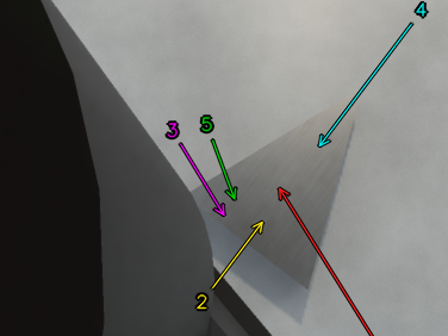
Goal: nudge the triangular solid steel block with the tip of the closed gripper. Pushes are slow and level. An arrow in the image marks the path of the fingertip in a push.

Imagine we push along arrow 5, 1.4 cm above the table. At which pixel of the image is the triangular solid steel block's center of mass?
(285, 191)

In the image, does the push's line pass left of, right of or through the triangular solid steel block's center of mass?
Left of it

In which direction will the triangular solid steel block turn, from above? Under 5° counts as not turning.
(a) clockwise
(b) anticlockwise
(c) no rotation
b
